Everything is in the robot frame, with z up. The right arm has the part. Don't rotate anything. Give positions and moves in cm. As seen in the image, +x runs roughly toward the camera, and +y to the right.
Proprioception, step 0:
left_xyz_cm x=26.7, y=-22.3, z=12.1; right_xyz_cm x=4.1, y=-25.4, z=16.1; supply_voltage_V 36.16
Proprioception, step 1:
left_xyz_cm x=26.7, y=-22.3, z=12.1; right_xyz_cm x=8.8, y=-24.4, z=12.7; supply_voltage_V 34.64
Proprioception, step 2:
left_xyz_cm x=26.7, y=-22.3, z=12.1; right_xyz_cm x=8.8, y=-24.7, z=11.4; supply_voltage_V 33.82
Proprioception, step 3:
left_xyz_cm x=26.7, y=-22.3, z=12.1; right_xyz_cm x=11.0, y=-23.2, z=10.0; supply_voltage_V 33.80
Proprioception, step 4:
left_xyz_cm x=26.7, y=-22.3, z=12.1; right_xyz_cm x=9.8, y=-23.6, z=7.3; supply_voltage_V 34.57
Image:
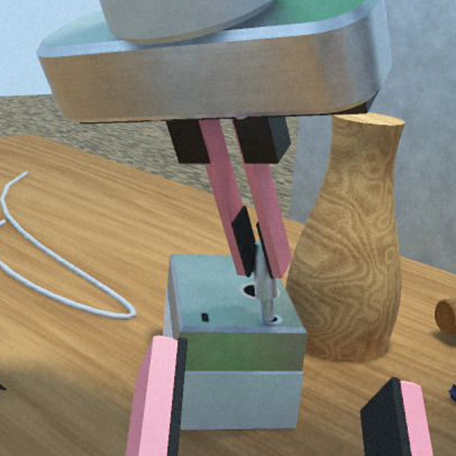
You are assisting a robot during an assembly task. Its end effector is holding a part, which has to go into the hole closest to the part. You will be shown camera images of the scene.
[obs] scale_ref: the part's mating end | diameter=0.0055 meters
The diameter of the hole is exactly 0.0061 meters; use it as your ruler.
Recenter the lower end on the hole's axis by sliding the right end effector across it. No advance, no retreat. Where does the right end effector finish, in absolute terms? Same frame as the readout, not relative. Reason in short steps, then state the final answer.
Now at x=9.8, y=-23.6, z=7.3
Move by x=-0.3, y=0.1, z=0.0
x: 9.8 - 0.3 = 9.5
y: -23.6 + 0.1 = -23.5
z: 7.3 + 0.0 = 7.3
=> x=9.5, y=-23.5, z=7.3
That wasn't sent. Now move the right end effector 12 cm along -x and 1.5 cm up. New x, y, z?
x=-2.2, y=-23.6, z=8.8
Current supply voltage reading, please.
34.57 V
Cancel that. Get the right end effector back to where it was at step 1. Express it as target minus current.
x=-1.0, y=-0.8, z=5.4
